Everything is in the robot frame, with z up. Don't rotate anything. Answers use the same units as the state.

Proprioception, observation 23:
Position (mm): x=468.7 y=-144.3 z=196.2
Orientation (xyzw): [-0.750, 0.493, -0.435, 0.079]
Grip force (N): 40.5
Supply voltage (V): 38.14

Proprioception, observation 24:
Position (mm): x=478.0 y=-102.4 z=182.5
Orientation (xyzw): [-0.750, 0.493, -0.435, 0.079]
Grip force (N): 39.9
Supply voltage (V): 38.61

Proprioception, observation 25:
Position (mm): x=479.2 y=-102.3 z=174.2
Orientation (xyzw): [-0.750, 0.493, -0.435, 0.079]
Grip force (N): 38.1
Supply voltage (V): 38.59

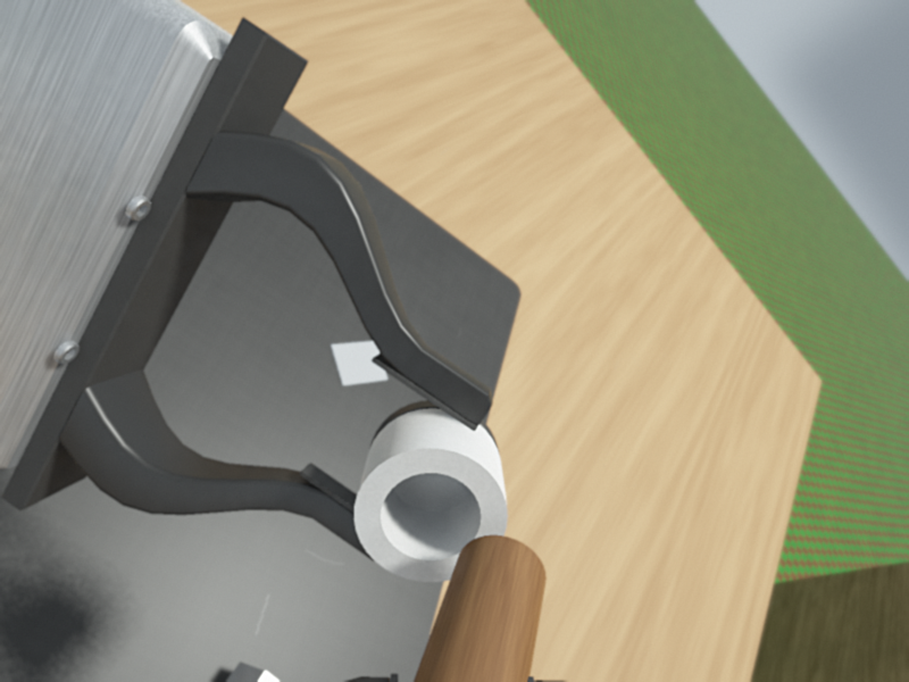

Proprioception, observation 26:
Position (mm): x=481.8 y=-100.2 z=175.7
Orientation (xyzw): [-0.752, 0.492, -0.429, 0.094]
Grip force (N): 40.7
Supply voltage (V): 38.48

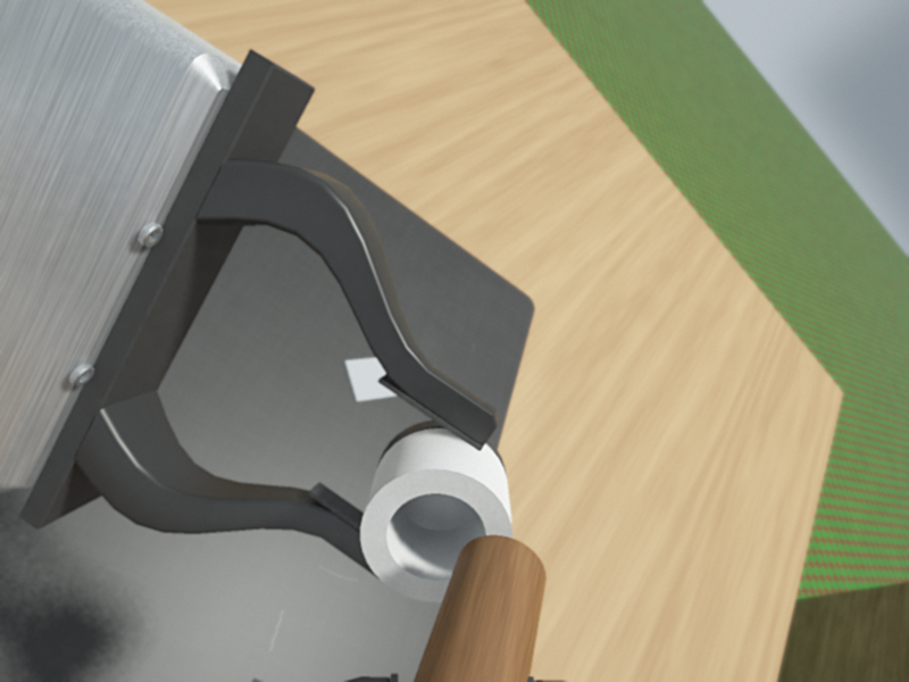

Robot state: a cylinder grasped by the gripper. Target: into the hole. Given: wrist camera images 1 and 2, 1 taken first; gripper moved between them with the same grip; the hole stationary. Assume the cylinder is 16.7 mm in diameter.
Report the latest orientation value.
[-0.752, 0.492, -0.429, 0.094]
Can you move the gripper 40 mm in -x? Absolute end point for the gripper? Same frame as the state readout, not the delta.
x=441.8 y=-100.2 z=175.7
